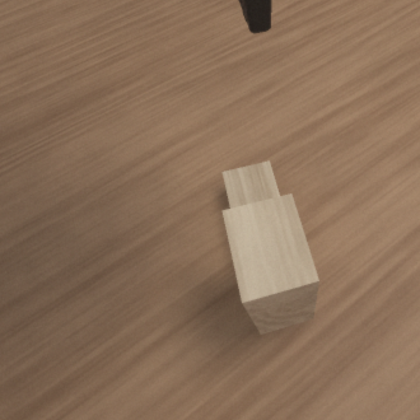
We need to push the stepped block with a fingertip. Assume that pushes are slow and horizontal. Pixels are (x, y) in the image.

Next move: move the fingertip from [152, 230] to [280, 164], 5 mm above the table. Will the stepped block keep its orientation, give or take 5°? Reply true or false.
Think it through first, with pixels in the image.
In the image, it goes mostly right.
The center of mass is at [269, 254]. Projected to the push's height, it's at [272, 269].
The push's line passes above the center of mass.
Pushing right, above the center of mass, turns it clockwise.
Answer: false
